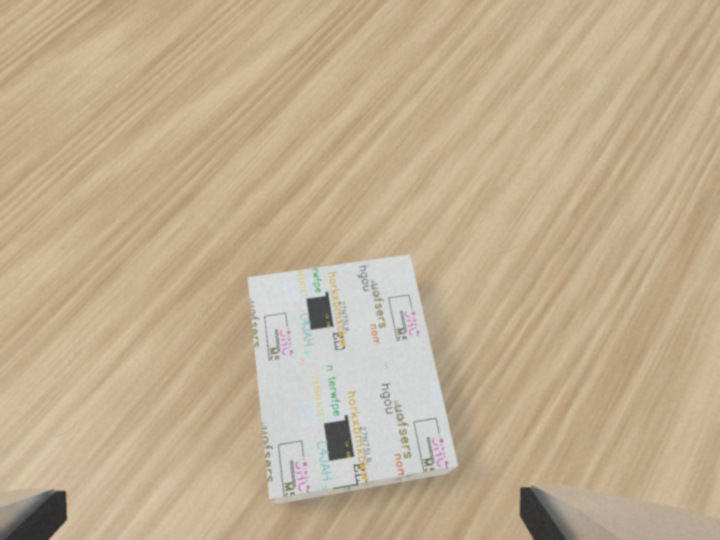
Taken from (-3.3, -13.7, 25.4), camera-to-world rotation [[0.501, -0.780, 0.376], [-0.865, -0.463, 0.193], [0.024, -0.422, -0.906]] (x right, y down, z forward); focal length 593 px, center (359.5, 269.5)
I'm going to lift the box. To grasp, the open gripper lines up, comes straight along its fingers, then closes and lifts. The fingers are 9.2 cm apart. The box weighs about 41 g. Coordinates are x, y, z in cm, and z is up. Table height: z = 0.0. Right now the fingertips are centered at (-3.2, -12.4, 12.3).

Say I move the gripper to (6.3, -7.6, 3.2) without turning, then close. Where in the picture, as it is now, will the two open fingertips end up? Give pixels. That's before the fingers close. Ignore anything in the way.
(226, 246) and (445, 246)

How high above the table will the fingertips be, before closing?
3.2 cm

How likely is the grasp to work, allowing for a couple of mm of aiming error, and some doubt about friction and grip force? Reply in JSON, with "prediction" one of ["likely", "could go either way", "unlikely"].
{"prediction": "unlikely"}
